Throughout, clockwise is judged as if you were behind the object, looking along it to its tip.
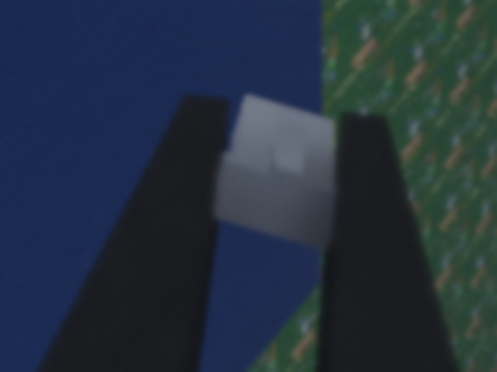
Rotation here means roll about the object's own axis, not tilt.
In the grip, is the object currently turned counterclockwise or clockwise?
clockwise
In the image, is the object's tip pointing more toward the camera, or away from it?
away
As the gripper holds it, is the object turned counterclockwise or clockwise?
clockwise
